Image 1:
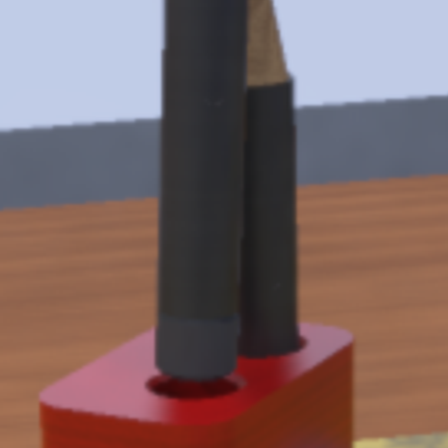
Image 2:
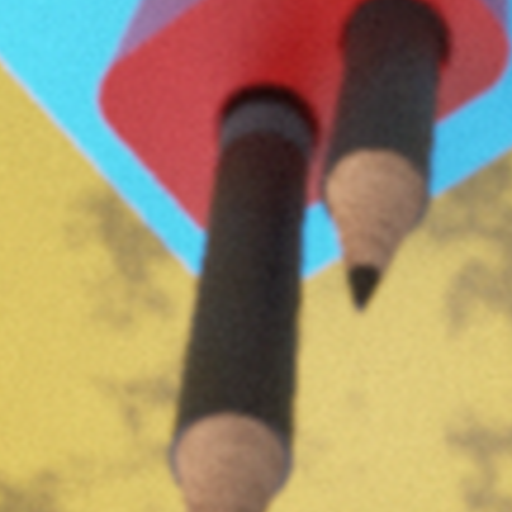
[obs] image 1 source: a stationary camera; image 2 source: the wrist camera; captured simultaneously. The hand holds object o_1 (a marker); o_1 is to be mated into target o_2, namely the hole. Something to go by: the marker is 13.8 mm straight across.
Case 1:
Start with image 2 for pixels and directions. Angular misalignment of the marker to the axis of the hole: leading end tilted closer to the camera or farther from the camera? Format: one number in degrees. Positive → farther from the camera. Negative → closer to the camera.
+2

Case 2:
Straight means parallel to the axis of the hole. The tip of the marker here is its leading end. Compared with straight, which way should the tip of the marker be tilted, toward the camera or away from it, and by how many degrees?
Toward the camera, 2°

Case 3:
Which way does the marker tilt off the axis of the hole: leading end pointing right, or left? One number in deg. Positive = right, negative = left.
-4

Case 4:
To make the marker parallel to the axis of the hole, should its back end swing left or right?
Left
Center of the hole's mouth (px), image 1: (194, 383)
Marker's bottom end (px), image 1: (195, 371)
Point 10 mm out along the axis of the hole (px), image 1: (193, 327)
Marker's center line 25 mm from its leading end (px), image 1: (199, 226)
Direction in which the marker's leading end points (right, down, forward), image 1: [0.00, 0.95, 0.31]
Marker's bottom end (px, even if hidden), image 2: (265, 142)
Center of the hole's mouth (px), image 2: (267, 131)
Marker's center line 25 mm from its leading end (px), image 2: (257, 219)
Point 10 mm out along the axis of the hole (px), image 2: (260, 160)
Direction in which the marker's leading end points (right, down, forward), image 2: [0.03, -0.45, 0.89]
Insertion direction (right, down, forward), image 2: [0.10, -0.47, 0.88]
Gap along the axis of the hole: 0.002 m
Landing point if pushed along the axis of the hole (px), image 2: (267, 135)
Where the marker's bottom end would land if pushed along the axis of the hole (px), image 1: (196, 385)
